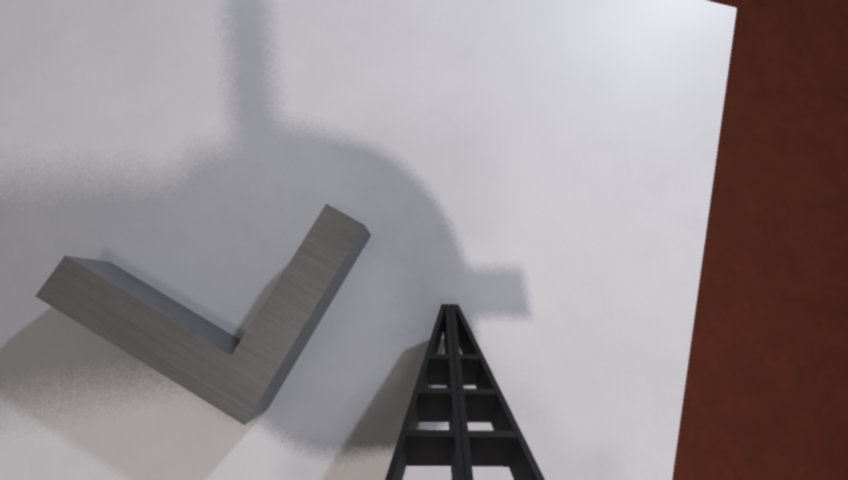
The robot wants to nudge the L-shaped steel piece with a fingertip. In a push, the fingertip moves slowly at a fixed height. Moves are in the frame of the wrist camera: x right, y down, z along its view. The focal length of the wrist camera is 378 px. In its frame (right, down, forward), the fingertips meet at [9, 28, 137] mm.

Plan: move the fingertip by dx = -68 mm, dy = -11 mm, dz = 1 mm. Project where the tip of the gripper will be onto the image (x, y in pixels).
[263, 285]

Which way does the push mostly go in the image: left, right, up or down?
left

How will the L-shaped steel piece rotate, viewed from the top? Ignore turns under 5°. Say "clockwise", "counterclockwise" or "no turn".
counterclockwise

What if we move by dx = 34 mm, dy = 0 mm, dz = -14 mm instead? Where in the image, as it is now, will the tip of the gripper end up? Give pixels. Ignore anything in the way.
[556, 325]
